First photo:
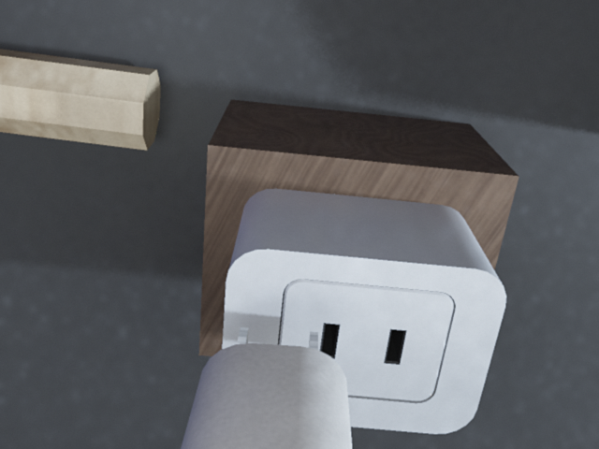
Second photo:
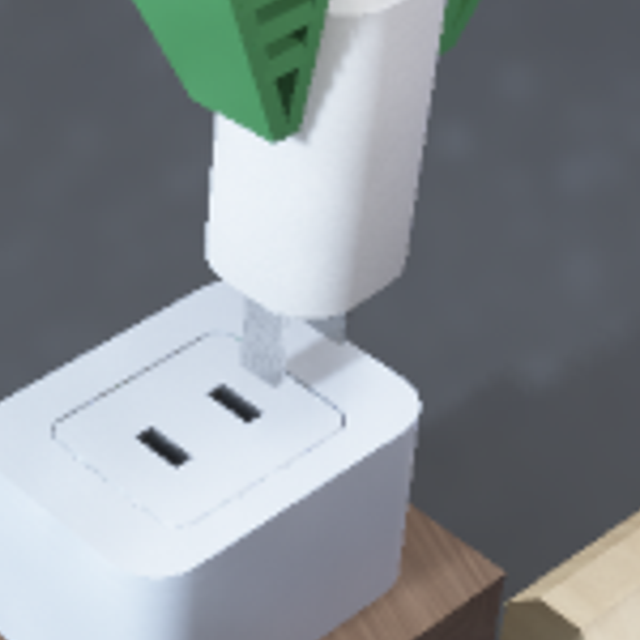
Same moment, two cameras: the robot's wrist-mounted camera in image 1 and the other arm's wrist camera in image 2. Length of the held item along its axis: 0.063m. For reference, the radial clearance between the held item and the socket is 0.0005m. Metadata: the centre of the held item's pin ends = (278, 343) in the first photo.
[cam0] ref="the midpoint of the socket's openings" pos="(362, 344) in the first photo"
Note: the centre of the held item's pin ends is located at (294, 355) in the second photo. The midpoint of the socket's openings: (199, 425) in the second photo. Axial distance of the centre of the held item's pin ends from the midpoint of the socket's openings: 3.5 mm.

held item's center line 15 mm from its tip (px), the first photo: (273, 394)
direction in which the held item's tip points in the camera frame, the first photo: [0.02, -0.38, 0.92]
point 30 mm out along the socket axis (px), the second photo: (208, 241)
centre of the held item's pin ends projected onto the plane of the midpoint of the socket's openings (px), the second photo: (292, 375)
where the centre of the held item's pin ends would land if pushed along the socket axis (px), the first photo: (279, 332)

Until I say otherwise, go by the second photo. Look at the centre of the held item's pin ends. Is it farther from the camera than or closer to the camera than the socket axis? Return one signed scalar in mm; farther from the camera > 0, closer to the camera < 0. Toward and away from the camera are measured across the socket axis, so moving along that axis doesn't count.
11.0

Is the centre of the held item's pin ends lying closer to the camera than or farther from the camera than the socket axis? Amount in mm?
11.0 mm farther

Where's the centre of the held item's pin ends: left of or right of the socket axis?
right

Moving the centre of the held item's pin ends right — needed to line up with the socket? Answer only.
no

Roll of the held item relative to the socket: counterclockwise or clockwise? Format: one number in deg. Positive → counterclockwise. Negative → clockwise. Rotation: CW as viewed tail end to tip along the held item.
2

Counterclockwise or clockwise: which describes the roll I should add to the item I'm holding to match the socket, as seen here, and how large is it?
Clockwise, 2°.

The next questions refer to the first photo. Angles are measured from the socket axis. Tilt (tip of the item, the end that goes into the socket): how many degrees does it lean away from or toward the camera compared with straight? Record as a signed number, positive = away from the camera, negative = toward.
2°

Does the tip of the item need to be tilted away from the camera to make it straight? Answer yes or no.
no

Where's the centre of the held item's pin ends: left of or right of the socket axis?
left
